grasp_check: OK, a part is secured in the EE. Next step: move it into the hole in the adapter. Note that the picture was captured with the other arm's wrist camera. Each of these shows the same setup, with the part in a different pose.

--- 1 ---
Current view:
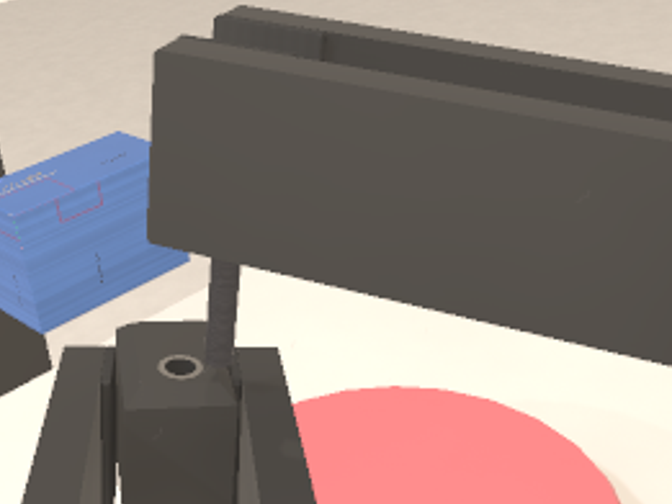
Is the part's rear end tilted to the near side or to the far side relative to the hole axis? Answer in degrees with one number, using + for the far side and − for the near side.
3
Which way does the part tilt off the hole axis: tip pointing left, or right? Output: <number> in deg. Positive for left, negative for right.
1
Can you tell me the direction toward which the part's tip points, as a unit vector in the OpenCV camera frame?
[-0.07, 0.91, 0.42]
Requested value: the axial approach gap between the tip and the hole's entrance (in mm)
3.6 mm

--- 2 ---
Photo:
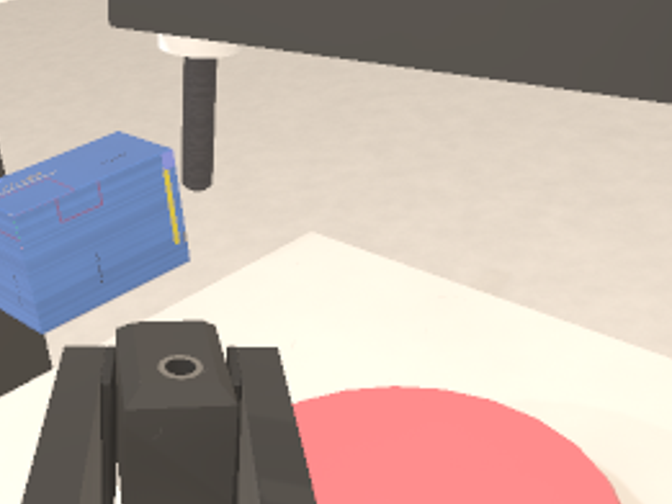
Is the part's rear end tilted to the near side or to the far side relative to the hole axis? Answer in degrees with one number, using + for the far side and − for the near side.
-2
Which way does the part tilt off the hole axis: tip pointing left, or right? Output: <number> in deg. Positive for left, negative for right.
-1
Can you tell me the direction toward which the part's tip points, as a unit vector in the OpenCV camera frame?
[-0.04, 0.87, 0.50]
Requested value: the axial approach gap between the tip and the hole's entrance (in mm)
28.8 mm

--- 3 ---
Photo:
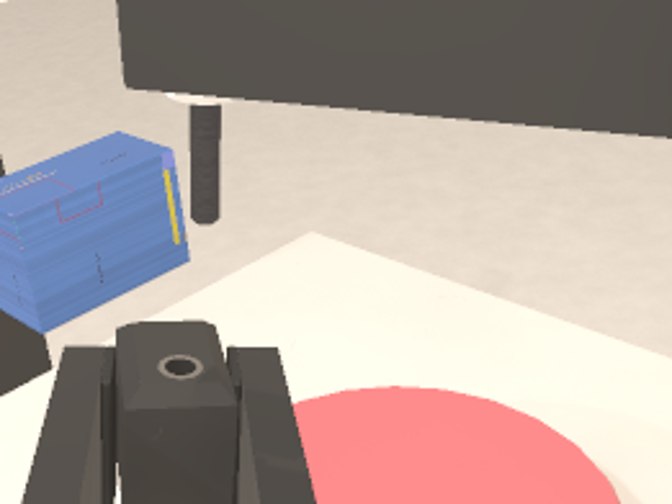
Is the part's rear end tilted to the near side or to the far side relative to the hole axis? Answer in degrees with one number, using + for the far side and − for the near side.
-2
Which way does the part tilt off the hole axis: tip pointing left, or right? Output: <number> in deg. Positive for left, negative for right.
-2
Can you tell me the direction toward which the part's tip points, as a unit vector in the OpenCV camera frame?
[-0.01, 0.86, 0.51]
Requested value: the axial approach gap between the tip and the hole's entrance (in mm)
21.7 mm
